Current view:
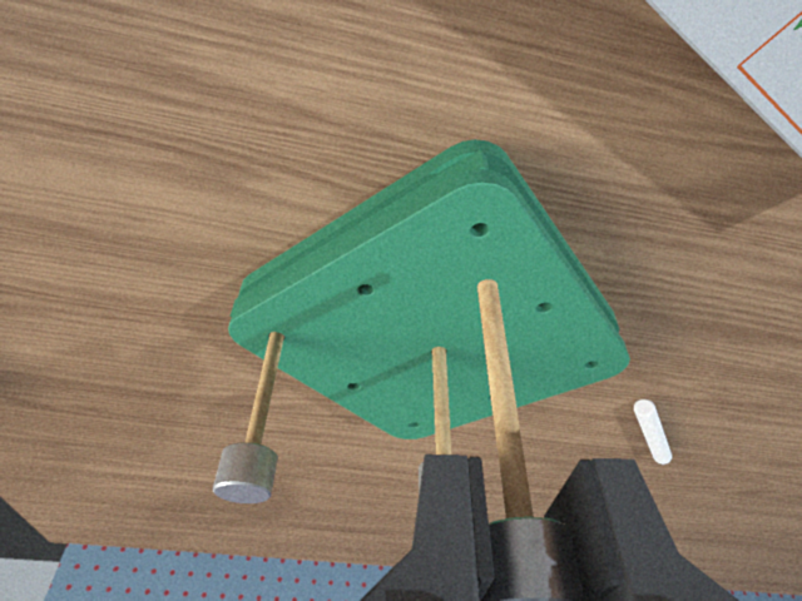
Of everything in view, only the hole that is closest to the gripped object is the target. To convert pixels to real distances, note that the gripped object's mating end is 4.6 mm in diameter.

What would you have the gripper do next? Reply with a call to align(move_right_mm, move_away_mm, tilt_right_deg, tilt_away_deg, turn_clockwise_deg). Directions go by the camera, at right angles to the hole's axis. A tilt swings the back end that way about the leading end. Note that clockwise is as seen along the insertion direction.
align(0.0, 0.0, 0, 0, 0)
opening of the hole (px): (479, 230)
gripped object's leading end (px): (487, 286)
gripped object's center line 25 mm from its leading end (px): (499, 376)
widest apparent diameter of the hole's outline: 18 px
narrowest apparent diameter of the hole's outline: 14 px
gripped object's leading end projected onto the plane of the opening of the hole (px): (479, 230)
